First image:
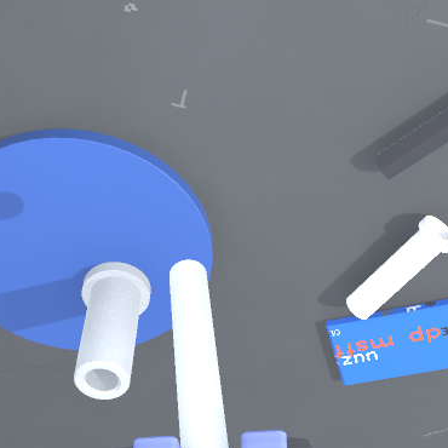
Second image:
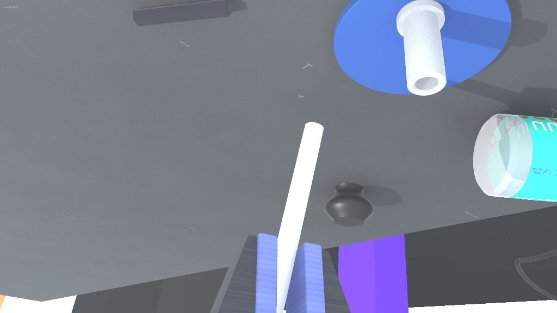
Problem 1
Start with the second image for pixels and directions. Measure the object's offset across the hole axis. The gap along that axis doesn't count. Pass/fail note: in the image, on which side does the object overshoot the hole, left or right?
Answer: Left

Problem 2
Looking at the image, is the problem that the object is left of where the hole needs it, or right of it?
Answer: It's left of it.

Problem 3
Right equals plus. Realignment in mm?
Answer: 36.9 mm

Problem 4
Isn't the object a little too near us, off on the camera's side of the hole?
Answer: No

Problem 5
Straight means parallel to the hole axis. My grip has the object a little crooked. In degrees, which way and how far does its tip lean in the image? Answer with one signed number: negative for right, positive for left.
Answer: -9°

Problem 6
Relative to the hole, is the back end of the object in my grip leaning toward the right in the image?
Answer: No

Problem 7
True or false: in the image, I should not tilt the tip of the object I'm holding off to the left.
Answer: False
